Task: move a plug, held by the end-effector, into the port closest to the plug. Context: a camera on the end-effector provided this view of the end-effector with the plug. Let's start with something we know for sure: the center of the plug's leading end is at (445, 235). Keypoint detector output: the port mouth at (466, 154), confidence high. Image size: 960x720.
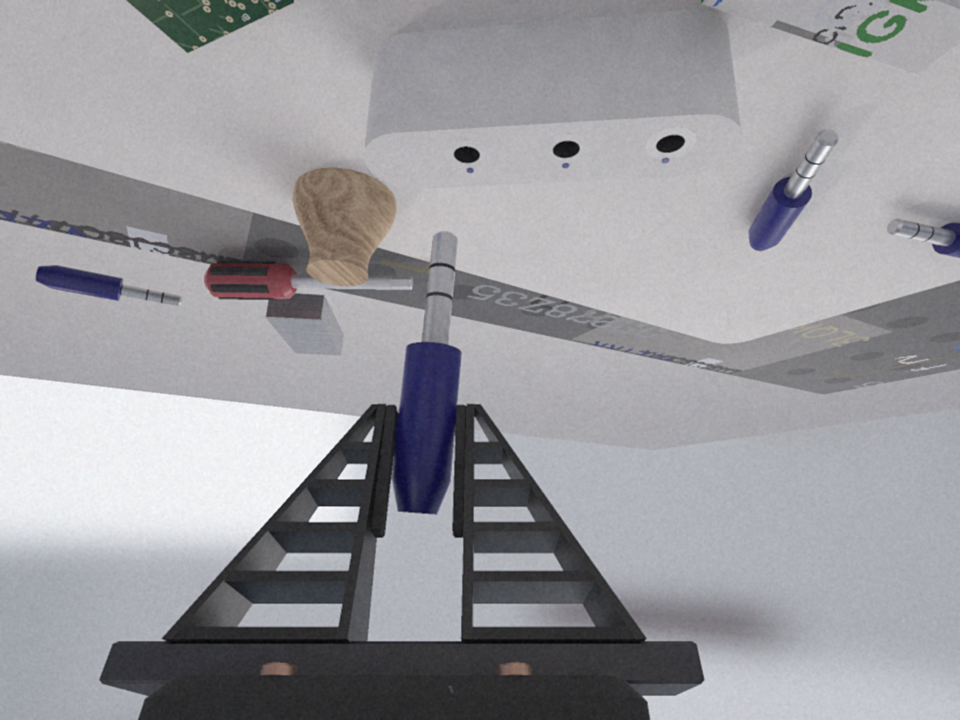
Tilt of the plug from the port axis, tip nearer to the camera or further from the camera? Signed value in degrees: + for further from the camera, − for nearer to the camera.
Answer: -0.9
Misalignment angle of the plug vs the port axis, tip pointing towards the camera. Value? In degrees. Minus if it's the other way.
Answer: 0.9
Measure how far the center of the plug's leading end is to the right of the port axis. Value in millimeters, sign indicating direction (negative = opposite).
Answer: -4
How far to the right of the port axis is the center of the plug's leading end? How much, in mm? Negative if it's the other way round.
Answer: -4
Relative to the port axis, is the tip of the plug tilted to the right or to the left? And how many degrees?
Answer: 2.4° right
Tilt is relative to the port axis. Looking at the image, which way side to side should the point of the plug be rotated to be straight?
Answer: Left
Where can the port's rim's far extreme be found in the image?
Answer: (466, 163)
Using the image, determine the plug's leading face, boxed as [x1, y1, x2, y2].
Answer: [436, 230, 454, 239]
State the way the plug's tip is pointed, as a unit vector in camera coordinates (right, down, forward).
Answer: [0.07, -0.96, 0.27]
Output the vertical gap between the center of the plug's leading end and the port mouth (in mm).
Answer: 24
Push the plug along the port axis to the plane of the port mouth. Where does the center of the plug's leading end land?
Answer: (450, 152)
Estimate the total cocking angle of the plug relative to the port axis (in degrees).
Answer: 2.6
